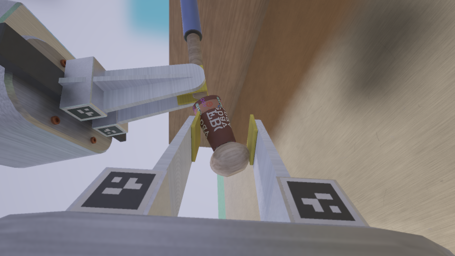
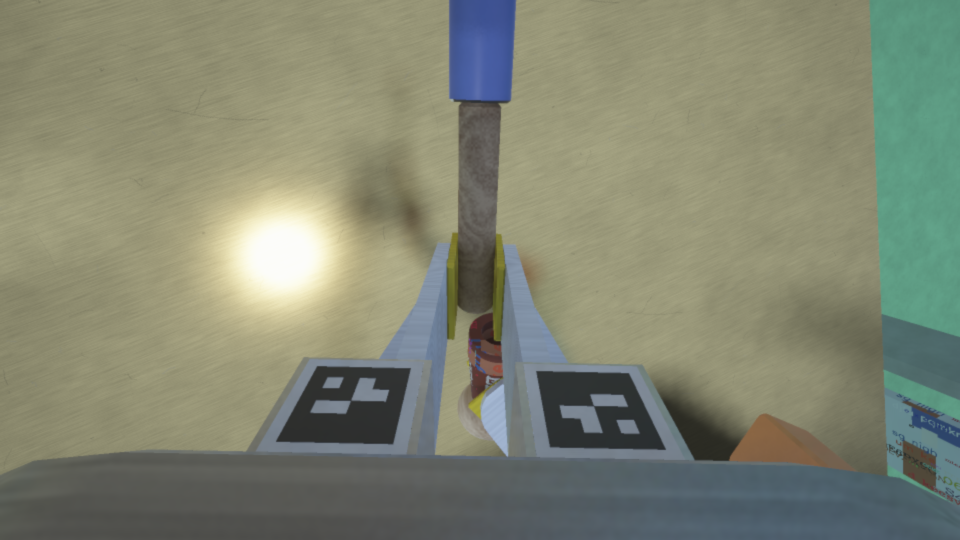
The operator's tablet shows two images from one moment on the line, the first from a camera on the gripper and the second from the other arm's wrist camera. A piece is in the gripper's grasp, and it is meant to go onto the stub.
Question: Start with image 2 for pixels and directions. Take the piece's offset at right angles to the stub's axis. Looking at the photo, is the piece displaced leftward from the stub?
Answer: No

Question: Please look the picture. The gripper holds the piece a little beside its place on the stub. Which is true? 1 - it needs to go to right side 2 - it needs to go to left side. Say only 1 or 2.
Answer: 2

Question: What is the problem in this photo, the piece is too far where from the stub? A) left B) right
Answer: B

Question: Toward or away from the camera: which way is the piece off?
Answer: Away from the camera

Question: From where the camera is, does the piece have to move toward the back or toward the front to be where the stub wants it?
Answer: front

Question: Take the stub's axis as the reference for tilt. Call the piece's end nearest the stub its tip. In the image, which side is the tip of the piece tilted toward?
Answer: Right

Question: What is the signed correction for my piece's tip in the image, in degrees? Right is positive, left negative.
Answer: -2.2°

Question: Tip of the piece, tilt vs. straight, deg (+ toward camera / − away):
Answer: 13.5°
